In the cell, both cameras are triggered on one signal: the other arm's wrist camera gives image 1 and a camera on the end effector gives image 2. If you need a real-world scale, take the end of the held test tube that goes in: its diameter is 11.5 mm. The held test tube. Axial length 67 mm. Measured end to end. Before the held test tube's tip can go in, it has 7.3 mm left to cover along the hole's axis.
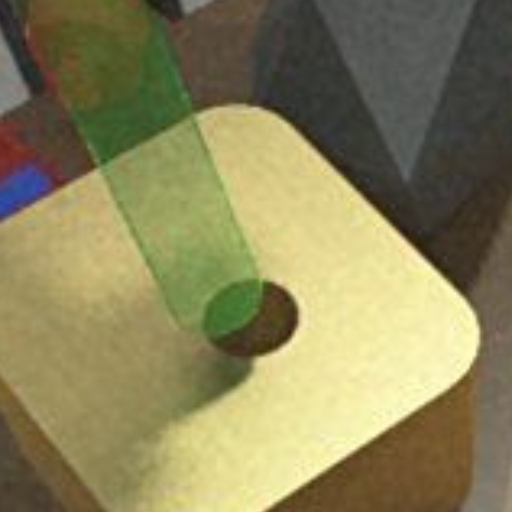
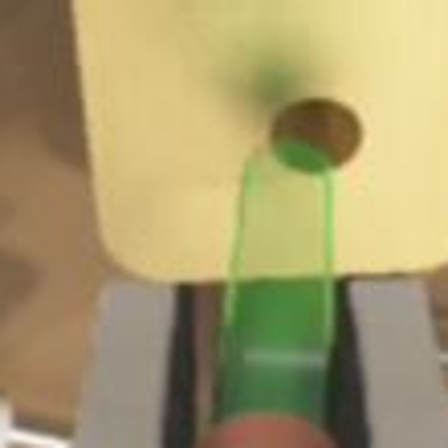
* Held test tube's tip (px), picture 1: (219, 302)
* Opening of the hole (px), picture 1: (251, 317)
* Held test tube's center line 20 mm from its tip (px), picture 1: (164, 181)
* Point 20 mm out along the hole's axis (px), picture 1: (230, 213)
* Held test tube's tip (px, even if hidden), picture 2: (287, 177)
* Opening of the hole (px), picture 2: (316, 136)
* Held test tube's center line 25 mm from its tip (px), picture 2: (280, 283)
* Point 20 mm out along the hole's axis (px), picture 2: (328, 236)
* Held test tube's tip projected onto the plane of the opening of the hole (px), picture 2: (284, 142)
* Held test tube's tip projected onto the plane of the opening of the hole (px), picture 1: (227, 338)
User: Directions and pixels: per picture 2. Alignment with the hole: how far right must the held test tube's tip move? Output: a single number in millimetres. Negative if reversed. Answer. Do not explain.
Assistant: 4
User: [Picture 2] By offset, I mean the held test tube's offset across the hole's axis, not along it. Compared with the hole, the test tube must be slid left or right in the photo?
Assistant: Right
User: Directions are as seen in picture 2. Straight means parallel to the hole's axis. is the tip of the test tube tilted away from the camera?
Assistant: yes
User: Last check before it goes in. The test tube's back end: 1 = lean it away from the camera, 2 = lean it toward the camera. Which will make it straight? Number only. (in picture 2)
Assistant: 1
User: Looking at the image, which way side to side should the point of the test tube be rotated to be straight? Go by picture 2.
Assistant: Left
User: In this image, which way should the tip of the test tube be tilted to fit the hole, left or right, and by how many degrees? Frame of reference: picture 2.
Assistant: Left, 4 degrees
